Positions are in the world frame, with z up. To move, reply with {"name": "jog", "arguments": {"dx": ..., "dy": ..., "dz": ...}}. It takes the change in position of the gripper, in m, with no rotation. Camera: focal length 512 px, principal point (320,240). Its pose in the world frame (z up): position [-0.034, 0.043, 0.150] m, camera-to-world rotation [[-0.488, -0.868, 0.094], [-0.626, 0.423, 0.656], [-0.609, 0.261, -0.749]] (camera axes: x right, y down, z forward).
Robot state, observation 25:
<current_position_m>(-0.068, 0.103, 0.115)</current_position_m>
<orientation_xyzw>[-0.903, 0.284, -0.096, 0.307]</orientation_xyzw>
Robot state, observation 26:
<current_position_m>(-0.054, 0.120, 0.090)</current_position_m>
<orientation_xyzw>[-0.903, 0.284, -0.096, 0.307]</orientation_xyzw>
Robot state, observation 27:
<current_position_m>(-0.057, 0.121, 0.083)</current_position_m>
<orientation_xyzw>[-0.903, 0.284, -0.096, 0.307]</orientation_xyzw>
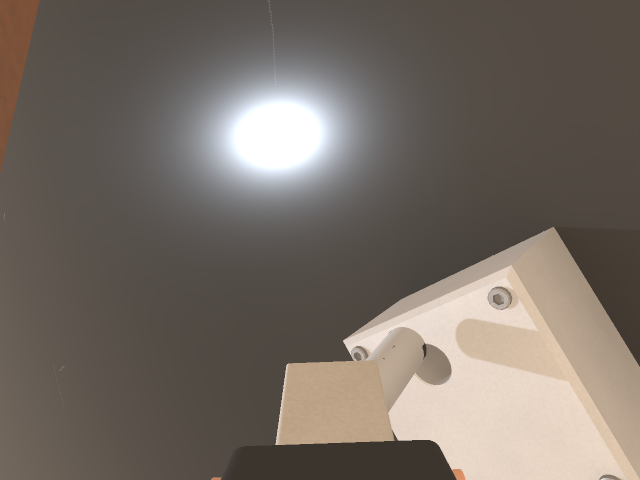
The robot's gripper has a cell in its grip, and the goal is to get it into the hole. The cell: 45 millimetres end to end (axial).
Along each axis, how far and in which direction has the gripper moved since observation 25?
(0.011, 0.018, -0.032)

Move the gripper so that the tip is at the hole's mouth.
{"name": "jog", "arguments": {"dx": -0.009, "dy": 0.005, "dz": -0.011}}

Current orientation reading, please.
[-0.903, 0.284, -0.096, 0.307]
